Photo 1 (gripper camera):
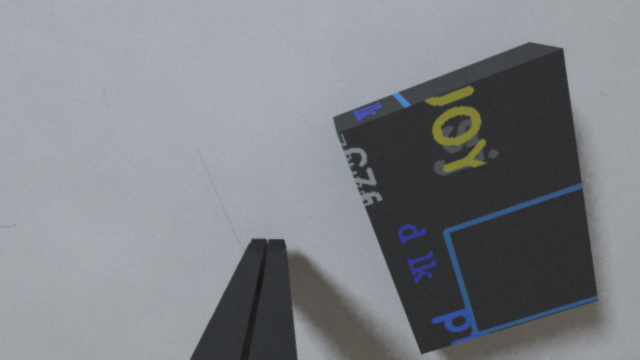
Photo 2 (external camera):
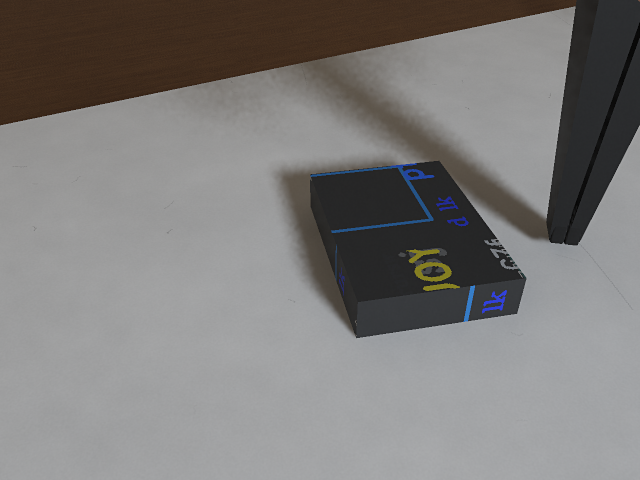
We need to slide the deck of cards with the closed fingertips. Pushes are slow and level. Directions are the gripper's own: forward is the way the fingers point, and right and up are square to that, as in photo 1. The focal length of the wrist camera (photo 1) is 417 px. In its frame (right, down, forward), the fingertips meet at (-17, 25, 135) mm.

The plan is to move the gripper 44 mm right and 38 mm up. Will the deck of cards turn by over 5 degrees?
Yes.
